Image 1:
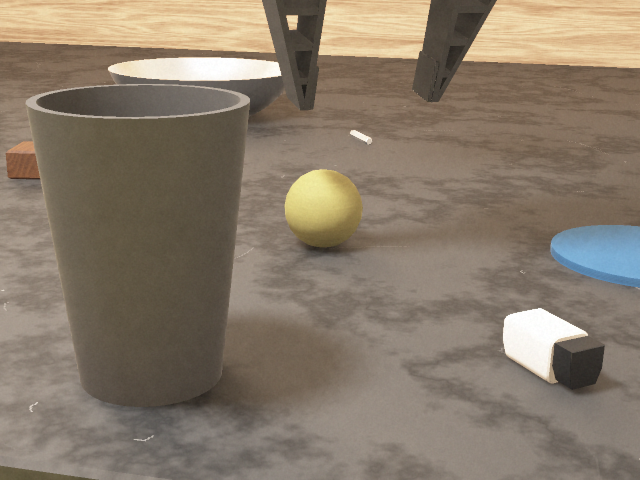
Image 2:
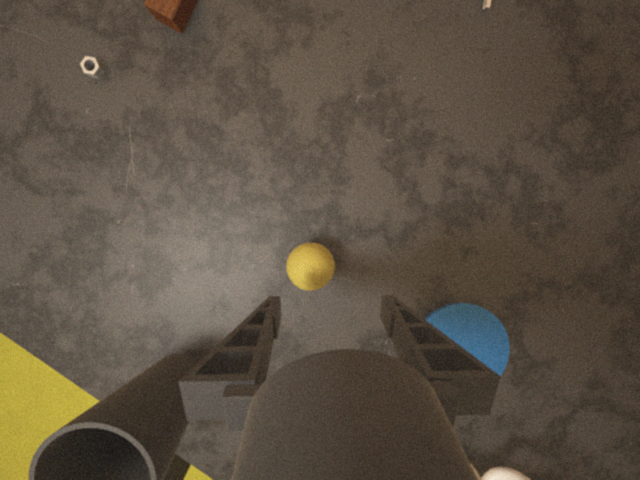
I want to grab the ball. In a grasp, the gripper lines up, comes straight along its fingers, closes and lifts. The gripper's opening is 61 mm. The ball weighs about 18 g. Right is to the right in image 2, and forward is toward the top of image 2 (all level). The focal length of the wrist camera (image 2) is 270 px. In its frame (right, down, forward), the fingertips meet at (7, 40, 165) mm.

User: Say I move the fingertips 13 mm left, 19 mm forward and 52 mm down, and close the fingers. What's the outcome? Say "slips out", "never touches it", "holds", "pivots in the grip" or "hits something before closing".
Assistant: holds

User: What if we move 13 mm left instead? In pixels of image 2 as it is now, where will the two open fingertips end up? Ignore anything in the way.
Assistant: (259, 306) and (359, 305)

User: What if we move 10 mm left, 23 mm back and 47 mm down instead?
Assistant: (275, 316) and (352, 315)
